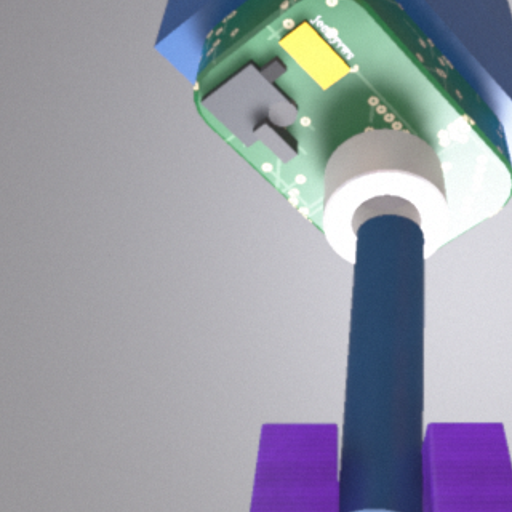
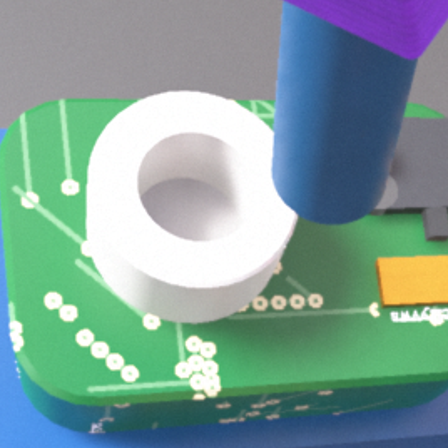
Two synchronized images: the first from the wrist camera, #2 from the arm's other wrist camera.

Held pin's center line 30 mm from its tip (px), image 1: (382, 439)
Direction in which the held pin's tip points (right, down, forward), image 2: [-0.17, 0.34, 0.92]
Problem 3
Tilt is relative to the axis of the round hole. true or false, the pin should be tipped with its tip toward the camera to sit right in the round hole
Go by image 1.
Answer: false
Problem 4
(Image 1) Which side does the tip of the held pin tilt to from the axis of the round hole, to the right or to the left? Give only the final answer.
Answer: Right
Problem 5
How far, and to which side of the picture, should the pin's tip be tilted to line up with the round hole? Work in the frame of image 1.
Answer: 4° to the left
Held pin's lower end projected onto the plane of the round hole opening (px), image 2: (291, 248)
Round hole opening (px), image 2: (197, 186)
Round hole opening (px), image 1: (386, 222)
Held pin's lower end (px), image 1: (390, 237)
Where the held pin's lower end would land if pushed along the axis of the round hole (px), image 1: (386, 167)
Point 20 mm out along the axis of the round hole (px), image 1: (391, 313)
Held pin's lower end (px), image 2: (329, 174)
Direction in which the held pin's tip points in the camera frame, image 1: [0.08, -0.72, 0.69]
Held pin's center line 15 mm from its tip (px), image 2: (350, 45)
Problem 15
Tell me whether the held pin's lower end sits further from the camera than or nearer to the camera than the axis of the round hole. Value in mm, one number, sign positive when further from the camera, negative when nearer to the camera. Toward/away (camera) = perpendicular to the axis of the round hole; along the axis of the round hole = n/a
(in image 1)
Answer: -10.0
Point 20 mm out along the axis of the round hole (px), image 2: (224, 75)
